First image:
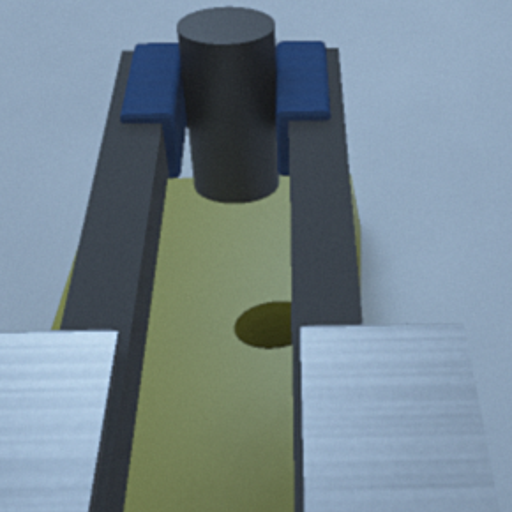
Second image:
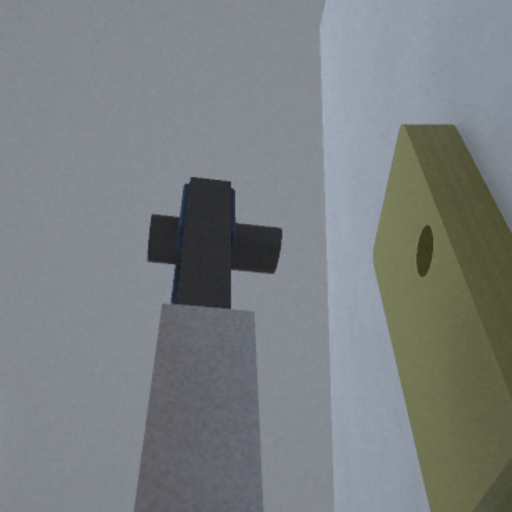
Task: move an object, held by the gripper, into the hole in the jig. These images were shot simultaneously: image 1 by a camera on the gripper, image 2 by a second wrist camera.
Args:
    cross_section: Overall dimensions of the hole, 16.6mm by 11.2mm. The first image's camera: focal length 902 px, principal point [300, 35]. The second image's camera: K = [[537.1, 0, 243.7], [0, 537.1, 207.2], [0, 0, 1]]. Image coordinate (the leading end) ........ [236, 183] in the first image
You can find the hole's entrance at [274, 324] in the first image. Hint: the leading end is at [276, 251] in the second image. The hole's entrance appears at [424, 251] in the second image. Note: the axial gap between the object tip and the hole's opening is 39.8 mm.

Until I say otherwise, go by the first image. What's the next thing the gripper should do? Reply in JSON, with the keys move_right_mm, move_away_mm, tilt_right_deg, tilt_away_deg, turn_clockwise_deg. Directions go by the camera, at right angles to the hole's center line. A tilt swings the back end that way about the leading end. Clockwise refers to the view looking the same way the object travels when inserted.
{"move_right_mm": -0.4, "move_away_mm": 0.8, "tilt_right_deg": -8, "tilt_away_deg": 4, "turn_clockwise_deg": 4}
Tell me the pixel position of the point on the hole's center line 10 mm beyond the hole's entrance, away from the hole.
[265, 292]
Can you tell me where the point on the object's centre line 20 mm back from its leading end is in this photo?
[230, 95]
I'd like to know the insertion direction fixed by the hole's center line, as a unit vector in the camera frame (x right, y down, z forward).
[0.16, 0.80, 0.58]
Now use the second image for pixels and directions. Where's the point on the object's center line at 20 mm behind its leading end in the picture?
[202, 243]
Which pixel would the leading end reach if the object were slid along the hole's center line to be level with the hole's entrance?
[425, 251]
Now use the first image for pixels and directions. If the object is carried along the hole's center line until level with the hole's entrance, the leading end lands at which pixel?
[277, 326]
